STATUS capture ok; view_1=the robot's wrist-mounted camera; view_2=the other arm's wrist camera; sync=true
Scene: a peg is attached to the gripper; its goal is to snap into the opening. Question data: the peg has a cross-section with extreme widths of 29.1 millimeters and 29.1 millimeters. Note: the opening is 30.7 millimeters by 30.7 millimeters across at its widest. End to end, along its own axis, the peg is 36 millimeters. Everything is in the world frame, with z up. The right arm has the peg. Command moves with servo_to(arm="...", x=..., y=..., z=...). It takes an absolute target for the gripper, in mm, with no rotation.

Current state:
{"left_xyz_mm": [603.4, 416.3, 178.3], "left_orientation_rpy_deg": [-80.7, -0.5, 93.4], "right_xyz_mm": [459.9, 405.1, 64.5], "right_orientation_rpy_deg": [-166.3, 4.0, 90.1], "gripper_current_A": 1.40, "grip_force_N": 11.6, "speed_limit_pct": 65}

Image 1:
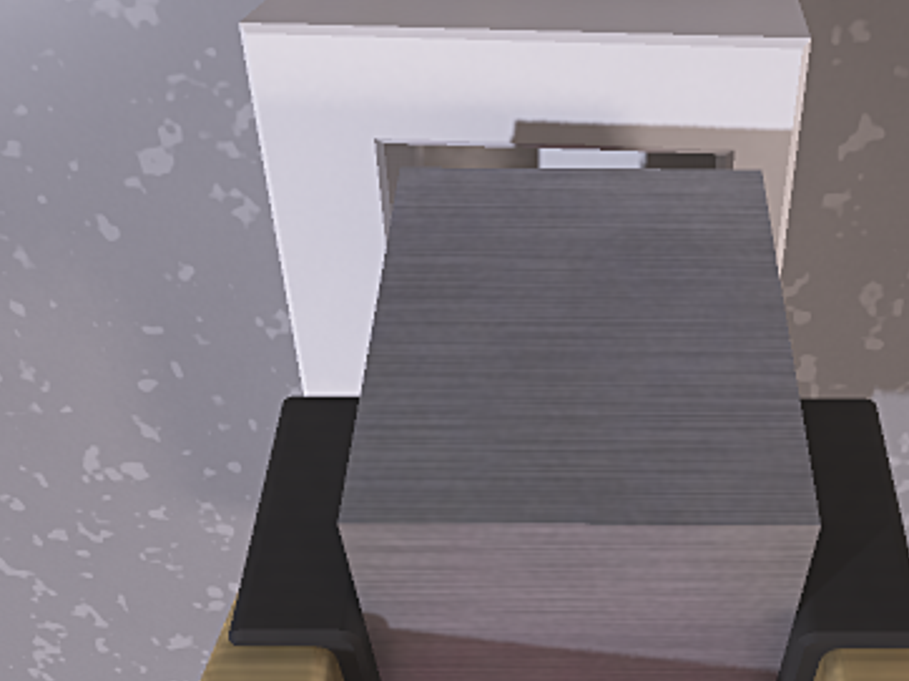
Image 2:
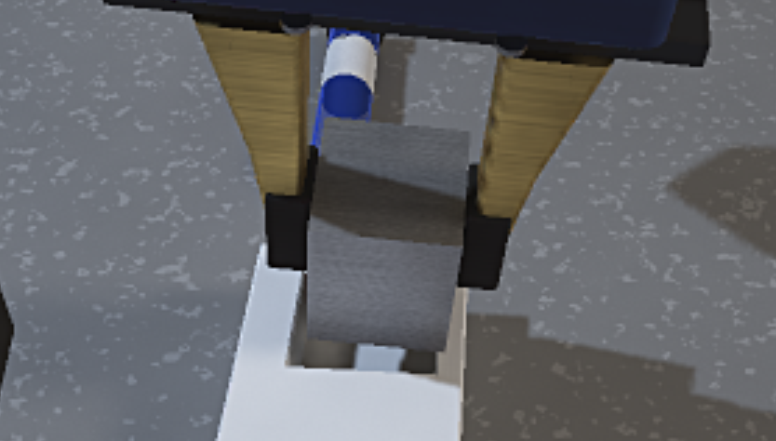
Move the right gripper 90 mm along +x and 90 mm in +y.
servo_to(arm="right", x=549.9, y=495.1, z=64.5)
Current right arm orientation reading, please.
[-166.3, 4.0, 90.1]
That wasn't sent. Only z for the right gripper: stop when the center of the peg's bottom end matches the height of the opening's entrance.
servo_to(arm="right", x=459.9, y=405.1, z=58.5)
